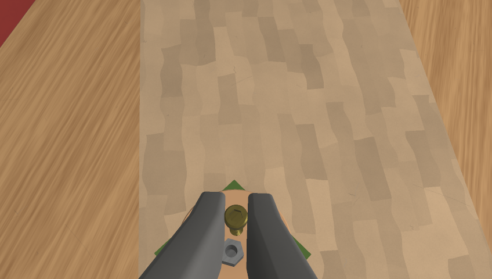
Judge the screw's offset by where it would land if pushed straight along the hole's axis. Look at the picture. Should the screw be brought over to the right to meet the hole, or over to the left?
left
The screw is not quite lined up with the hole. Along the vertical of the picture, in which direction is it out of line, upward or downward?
Upward
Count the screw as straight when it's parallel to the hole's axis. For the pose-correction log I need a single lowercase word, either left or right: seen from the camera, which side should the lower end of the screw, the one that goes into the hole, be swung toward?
left
